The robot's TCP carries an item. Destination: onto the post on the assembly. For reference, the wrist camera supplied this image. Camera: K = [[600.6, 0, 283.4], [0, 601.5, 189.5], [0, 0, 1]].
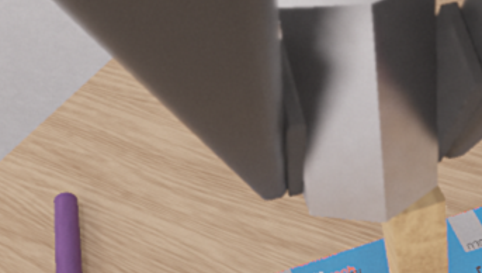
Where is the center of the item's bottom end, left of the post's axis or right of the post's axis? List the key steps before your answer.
Lower end at (363, 181), post at (408, 189)
Gap along the axis ≈ 5.1 mm
Pushed straight on, it lands at (367, 200)
Its miss has a component of 42.6 px left
Scale that way ≈ 5.99 px/mm
Offset = 42.6 / 5.99 = 7.1 mm
=> left
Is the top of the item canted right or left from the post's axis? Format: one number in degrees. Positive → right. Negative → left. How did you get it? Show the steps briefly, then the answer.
Lower end at (363, 181)
20 mm back along its center line: (353, 68)
If it were straight, that would be at (345, 86)
The difference has a component of 9.0 px right
At about 7.11 px/mm, that's 9.0 / 7.11 = 1.3 mm
Its top leans asin(1.3 / 20) = 4° that way, so its lower end points left
=> 4
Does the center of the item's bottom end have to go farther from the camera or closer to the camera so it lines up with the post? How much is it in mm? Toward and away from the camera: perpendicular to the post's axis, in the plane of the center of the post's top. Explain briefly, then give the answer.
Lower end at (363, 181), post at (408, 189)
Gap along the axis ≈ 5.1 mm
Pushed straight on, it lands at (367, 200)
Its miss has a component of 5.6 px closer to the camera
Scale that way ≈ 4.51 px/mm
Offset = 5.6 / 4.51 = 1.2 mm
=> 1.2 mm farther
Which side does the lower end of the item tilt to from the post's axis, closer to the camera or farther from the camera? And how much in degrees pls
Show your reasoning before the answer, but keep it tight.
Lower end at (363, 181)
20 mm back along its center line: (353, 68)
If it were straight, that would be at (345, 86)
The difference has a component of 20.3 px farther from the camera
At about 4.43 px/mm, that's 20.3 / 4.43 = 4.6 mm
Its top leans asin(4.6 / 20) = 13° that way, so its lower end points closer to the camera
=> 13° closer
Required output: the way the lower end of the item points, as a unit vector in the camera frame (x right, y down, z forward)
[0.15, 0.81, 0.57]
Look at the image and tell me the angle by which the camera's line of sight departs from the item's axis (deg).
55
